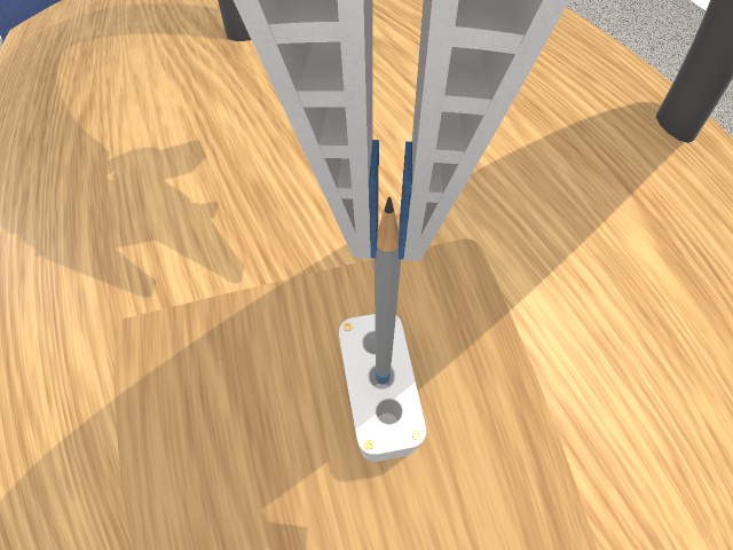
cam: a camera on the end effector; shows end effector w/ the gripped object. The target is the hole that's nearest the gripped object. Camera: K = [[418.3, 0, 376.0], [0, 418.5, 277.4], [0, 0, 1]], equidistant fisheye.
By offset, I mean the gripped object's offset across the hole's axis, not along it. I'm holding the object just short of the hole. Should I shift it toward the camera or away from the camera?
I should shift it away from the camera.
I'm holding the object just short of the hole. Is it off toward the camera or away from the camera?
It's off toward the camera.
